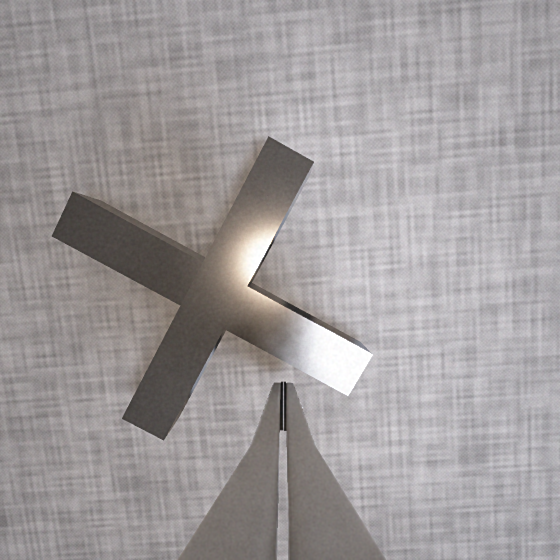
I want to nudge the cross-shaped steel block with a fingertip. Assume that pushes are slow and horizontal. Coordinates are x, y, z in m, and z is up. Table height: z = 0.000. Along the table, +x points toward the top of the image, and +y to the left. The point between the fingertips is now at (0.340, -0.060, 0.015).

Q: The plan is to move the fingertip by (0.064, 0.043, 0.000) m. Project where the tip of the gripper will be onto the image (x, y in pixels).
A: (204, 273)

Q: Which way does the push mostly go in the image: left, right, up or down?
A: up

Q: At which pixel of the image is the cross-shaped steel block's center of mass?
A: (218, 293)

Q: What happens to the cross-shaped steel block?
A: It slides along with almost no turn.
